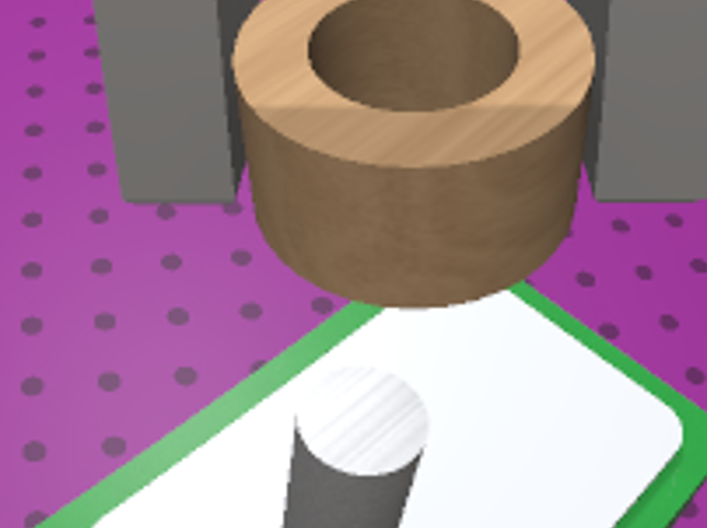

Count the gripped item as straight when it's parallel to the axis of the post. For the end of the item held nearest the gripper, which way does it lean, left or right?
left
